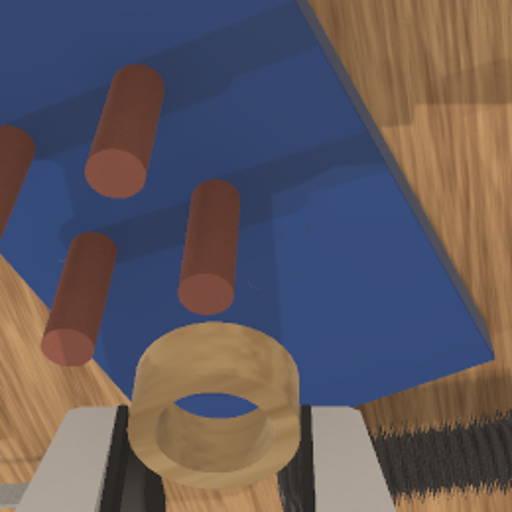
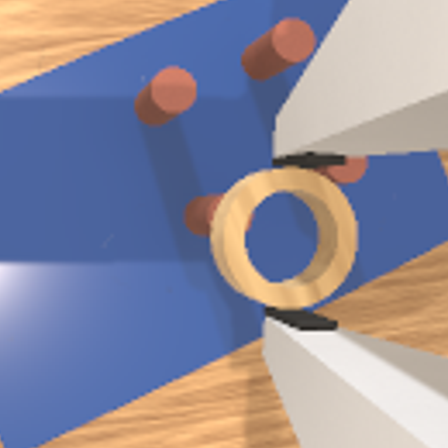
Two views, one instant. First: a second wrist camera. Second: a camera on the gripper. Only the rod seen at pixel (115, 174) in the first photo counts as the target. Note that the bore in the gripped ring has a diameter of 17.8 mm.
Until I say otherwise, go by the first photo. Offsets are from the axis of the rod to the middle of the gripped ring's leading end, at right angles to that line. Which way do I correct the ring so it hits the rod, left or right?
left
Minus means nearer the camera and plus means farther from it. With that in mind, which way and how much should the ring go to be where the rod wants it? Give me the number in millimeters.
-19.4 mm
